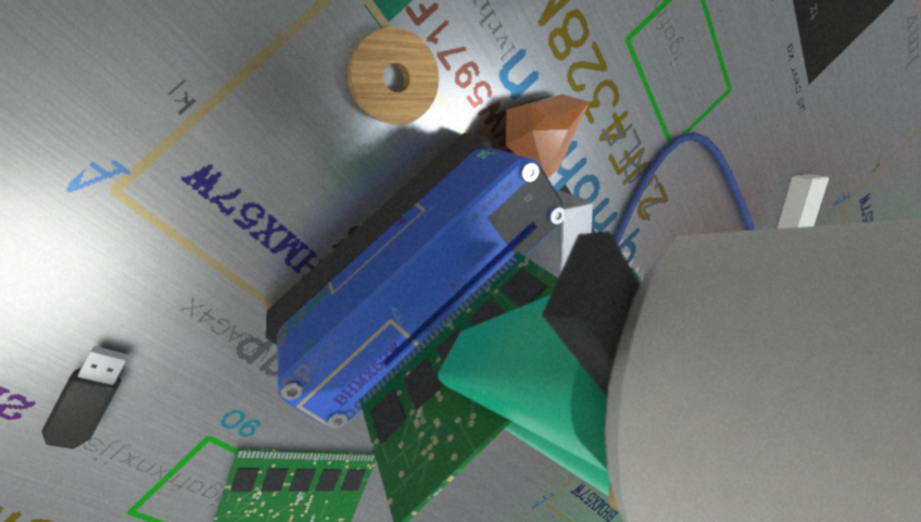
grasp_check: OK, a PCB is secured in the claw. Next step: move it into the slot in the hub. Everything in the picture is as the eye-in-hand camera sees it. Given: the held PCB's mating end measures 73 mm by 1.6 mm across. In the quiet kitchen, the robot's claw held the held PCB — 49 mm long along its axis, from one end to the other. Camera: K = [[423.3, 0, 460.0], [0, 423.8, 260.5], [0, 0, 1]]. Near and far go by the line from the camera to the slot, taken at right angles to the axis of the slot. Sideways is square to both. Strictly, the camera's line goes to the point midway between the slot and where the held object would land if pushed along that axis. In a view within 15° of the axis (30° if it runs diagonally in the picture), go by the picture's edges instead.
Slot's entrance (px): [460, 294]
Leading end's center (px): [440, 325]
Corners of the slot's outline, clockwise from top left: [383, 361], [531, 223], [535, 228], [388, 365]
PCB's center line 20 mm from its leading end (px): [463, 357]
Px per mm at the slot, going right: 2.8
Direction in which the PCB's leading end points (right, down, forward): [-0.38, -0.34, 0.86]
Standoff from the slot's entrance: 8.3 mm
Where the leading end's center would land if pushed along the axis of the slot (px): [432, 314]
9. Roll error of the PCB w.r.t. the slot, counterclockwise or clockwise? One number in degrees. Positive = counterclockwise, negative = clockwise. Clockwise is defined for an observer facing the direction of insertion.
0.0
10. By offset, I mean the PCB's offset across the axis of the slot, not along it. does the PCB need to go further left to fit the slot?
no
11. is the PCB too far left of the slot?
yes
